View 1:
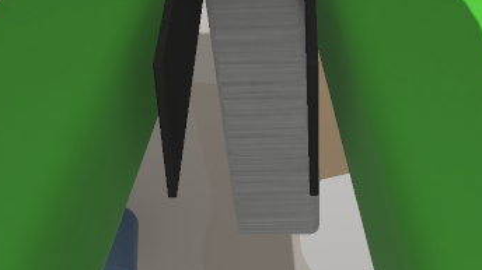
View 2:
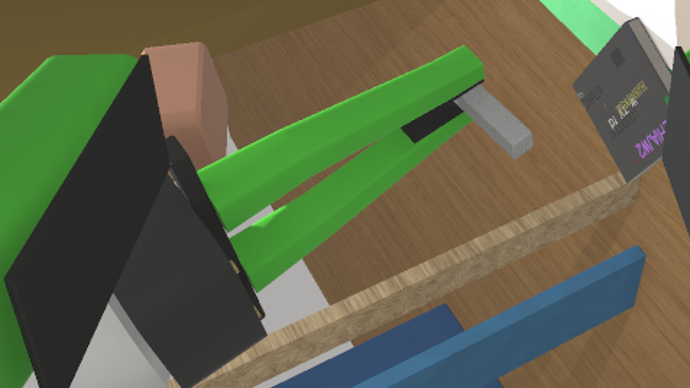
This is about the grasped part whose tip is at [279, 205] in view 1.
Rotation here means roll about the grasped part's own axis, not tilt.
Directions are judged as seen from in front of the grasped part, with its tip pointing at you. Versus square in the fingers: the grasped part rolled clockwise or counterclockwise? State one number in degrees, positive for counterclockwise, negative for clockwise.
2
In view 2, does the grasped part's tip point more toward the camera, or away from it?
Toward
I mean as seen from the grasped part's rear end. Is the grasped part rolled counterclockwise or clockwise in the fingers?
Clockwise
